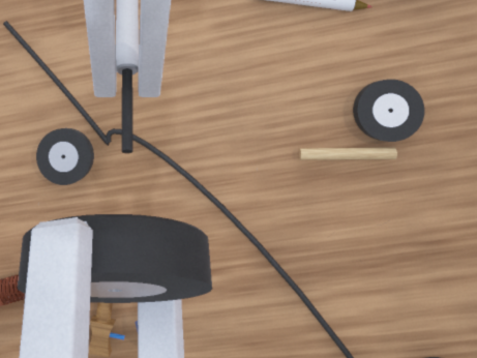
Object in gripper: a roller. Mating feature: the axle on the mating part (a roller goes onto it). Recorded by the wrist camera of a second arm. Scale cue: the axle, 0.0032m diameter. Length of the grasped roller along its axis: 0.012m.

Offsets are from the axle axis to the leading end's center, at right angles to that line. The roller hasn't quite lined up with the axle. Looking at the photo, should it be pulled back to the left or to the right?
It should be pulled back to the right.

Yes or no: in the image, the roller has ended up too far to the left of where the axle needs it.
Yes

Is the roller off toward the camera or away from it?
toward

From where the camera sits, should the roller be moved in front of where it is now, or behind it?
behind

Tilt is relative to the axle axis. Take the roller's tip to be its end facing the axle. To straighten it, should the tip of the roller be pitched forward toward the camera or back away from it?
The tip should be pitched forward toward the camera.

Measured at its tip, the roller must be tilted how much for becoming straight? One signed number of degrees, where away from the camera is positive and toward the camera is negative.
-3°
